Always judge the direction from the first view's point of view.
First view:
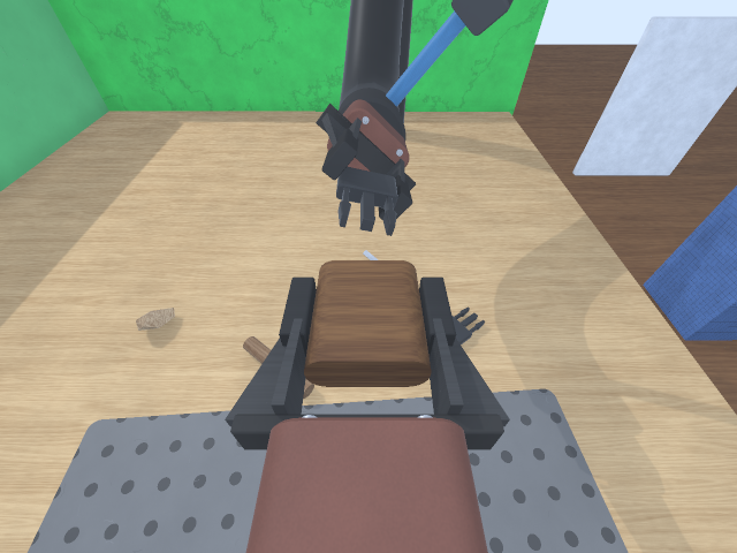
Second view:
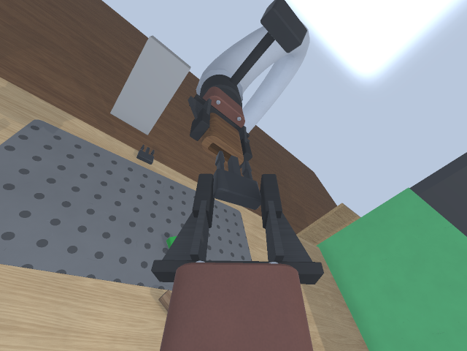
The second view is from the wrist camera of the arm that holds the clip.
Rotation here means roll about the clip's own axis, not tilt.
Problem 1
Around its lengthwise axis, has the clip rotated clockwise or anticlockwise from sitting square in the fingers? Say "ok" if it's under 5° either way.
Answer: anticlockwise
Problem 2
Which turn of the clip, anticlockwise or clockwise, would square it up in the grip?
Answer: clockwise
